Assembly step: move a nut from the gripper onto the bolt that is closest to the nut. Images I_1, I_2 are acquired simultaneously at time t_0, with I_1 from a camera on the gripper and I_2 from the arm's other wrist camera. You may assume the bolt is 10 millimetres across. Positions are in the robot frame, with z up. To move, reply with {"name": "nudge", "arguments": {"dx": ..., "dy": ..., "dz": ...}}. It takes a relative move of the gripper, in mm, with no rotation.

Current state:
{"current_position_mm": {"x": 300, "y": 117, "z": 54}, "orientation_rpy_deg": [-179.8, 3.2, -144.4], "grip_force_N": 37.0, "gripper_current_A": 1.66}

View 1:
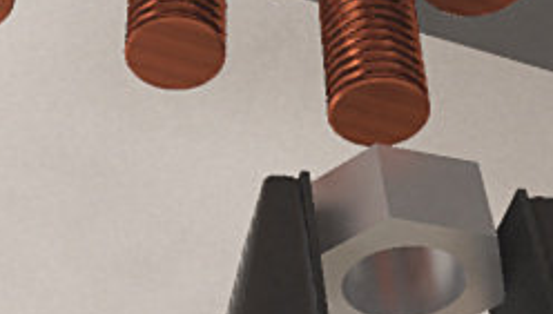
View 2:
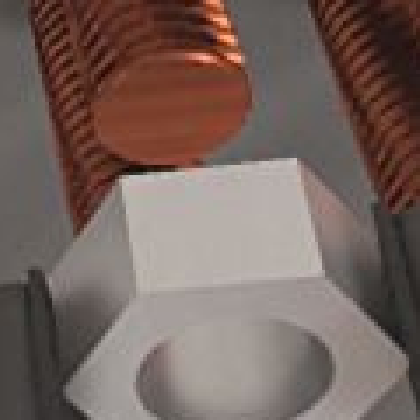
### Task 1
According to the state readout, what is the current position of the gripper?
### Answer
{"x": 300, "y": 117, "z": 54}

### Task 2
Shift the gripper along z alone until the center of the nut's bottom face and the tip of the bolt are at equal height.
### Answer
{"name": "nudge", "arguments": {"dx": 0, "dy": 0, "dz": -12}}

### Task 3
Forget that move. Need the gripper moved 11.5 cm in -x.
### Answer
{"name": "nudge", "arguments": {"dx": -115, "dy": 0, "dz": 0}}
